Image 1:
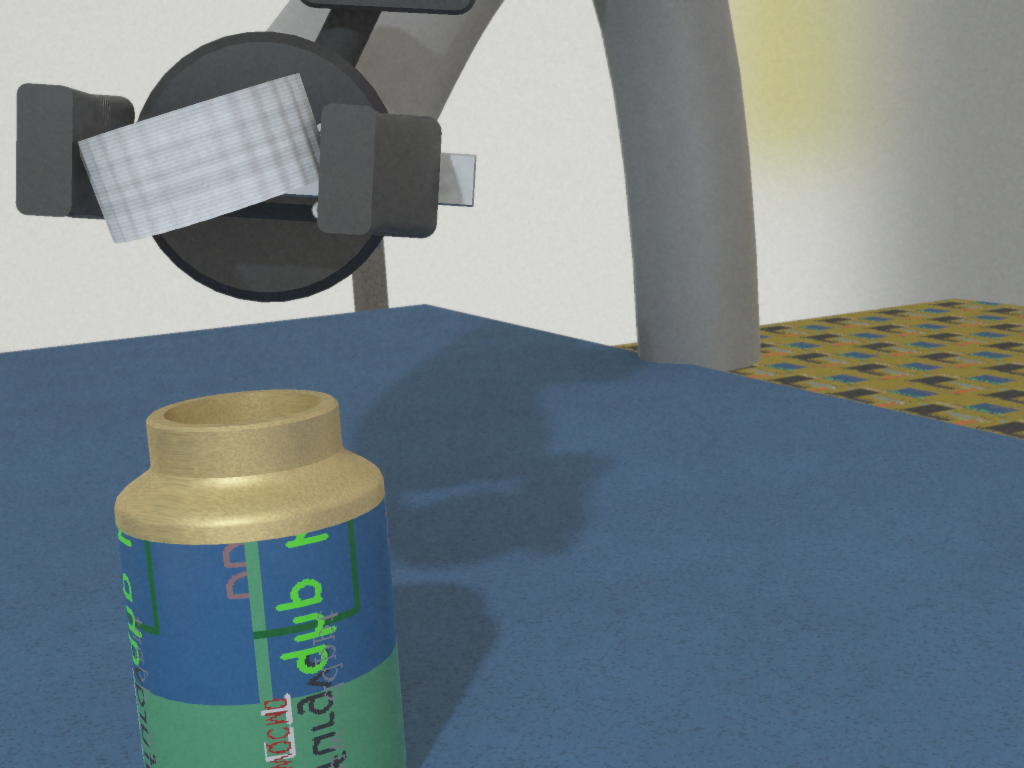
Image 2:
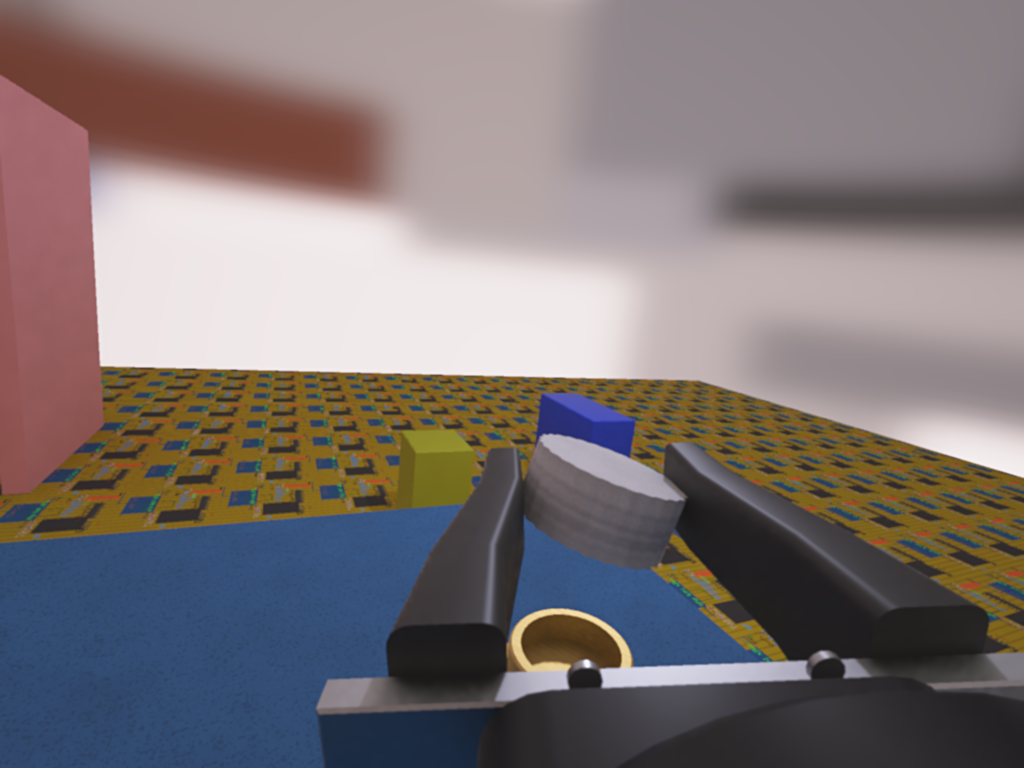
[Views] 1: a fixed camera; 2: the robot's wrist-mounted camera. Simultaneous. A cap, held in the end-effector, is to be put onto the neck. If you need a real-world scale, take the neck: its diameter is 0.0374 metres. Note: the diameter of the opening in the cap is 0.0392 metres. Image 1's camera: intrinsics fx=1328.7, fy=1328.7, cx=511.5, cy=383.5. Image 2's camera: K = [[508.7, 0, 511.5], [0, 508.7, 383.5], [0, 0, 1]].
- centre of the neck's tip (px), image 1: [243, 407]
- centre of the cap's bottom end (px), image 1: [224, 206]
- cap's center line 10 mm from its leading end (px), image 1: [206, 155]
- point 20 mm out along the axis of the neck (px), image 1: [233, 306]
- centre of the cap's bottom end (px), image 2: [587, 526]
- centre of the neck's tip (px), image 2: [570, 646]
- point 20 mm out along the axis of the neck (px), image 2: [579, 587]
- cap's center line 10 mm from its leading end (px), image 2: [599, 494]
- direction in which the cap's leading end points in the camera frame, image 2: [-0.34, 0.93, 0.12]
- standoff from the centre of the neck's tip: 39.4 mm
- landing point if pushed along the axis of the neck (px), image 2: [570, 646]
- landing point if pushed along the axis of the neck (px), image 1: [244, 407]
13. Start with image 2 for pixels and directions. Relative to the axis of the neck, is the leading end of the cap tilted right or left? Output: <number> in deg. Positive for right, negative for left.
-13
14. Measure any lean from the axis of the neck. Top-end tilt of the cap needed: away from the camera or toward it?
The top end needs tilting 7° toward the camera.
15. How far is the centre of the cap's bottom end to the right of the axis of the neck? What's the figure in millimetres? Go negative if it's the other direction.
-0.3
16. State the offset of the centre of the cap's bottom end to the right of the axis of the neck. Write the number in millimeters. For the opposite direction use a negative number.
-0.3
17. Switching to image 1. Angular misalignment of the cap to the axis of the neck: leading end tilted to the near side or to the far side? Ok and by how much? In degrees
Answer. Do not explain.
far side, 2 degrees
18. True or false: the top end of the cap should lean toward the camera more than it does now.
False
